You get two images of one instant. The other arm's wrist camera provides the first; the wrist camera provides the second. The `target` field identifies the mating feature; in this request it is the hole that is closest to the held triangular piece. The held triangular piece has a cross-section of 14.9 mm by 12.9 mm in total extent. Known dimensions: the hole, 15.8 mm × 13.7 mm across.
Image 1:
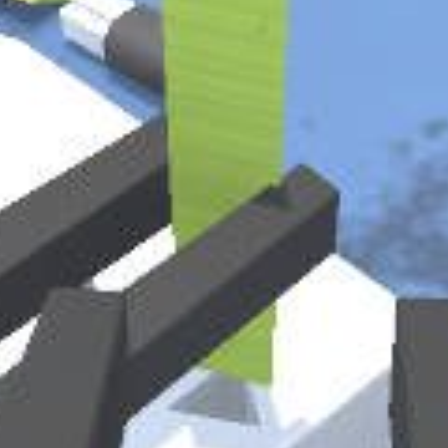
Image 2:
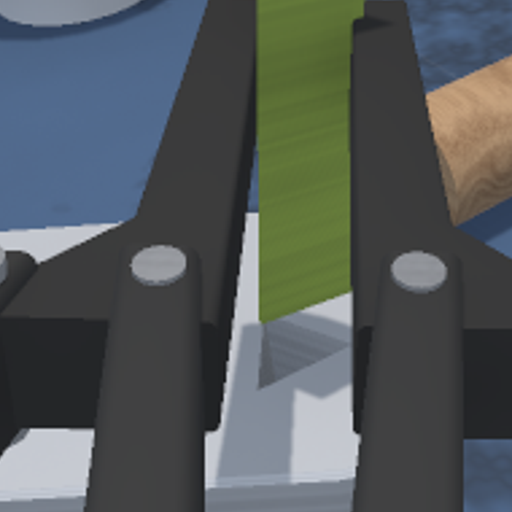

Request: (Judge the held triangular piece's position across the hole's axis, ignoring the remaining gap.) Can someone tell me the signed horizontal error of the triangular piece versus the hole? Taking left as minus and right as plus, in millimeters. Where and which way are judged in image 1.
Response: +2.7 mm
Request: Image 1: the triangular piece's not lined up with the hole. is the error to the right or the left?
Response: to the right
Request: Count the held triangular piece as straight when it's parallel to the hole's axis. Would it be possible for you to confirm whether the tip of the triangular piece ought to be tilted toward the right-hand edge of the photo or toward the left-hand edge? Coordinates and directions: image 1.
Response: It ought to be tilted toward the right-hand edge.
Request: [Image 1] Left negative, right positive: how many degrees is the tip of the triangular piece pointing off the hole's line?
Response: -4.4°
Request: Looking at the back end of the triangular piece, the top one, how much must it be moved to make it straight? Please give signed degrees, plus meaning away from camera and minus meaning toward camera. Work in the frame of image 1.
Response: +5.5°
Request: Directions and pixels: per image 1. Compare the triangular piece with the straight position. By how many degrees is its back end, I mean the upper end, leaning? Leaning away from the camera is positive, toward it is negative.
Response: -5.5°
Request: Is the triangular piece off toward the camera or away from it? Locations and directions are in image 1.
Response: away
